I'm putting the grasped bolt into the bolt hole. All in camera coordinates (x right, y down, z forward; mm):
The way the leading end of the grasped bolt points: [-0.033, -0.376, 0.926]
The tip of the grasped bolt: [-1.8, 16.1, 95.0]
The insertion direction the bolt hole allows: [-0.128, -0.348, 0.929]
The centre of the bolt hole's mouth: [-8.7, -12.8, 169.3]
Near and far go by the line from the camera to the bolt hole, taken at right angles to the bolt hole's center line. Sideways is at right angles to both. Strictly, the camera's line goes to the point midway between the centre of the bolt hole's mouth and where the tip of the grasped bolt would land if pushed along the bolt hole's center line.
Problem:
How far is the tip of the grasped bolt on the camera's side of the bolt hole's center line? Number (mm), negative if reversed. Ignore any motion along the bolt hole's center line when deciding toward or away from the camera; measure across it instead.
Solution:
0
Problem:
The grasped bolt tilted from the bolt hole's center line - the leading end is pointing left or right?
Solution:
Right
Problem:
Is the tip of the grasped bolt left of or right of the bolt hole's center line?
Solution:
Left
